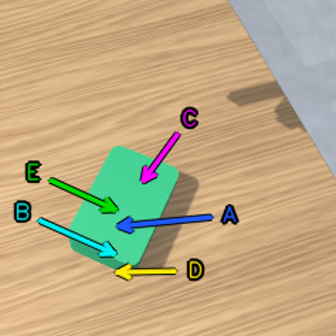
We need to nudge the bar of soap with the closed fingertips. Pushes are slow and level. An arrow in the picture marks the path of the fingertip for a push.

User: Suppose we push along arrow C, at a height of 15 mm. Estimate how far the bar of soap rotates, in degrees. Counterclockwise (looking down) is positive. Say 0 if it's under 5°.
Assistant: 0
